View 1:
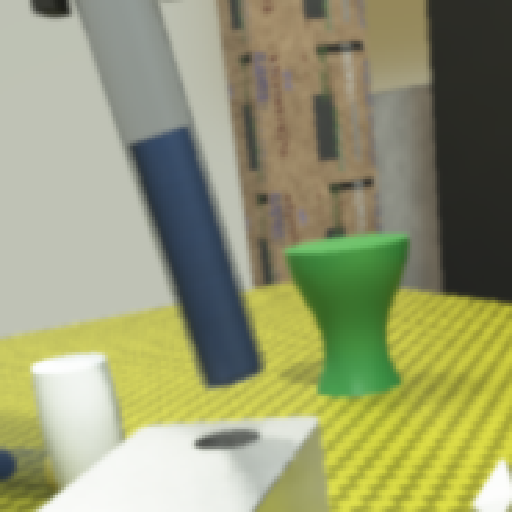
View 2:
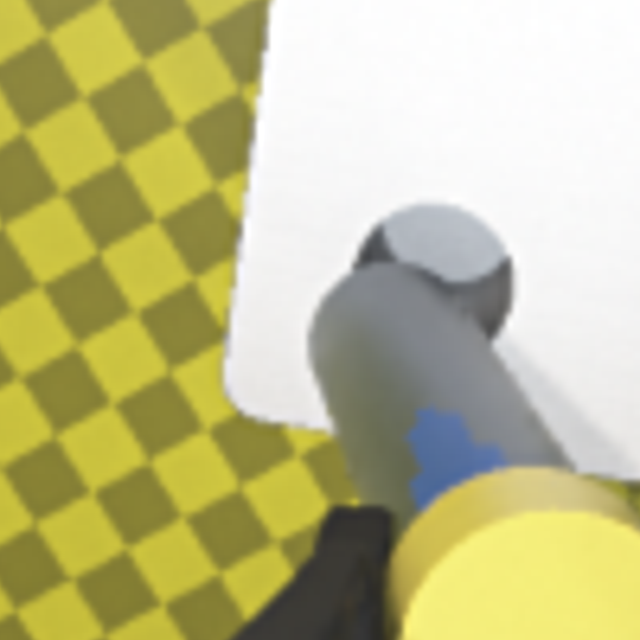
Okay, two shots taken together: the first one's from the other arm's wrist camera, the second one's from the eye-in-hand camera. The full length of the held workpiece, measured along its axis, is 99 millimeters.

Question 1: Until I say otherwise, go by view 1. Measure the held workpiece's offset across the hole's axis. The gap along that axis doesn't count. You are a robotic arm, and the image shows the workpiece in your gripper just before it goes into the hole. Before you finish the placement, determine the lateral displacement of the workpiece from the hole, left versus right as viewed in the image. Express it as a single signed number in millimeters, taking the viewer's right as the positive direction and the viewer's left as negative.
+4.0 mm

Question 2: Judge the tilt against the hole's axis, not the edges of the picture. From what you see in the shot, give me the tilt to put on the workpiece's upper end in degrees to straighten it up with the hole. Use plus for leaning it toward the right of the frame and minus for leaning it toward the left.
9.4°

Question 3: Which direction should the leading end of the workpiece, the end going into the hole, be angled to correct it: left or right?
left

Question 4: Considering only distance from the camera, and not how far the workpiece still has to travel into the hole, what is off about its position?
It is too far from the camera

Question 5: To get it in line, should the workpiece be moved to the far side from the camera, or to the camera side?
To the camera side, 2.4 mm.

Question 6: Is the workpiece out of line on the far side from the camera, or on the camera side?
On the far side from the camera, 2.4 mm.
